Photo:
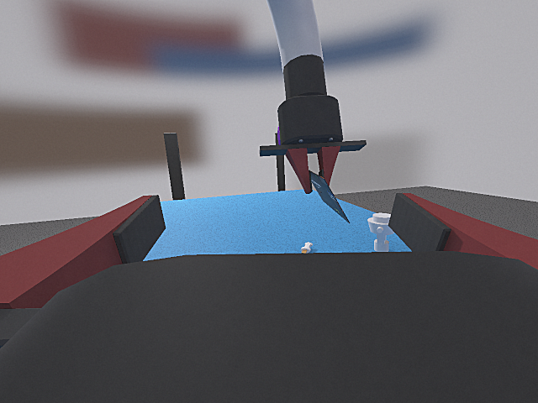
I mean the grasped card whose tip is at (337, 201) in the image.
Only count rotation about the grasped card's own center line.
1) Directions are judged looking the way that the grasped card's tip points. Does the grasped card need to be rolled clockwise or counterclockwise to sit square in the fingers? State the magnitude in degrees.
30° counterclockwise
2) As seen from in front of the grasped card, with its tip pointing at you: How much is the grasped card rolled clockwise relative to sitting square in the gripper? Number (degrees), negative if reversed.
-30
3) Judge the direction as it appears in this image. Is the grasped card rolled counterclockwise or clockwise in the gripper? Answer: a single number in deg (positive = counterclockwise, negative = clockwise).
30
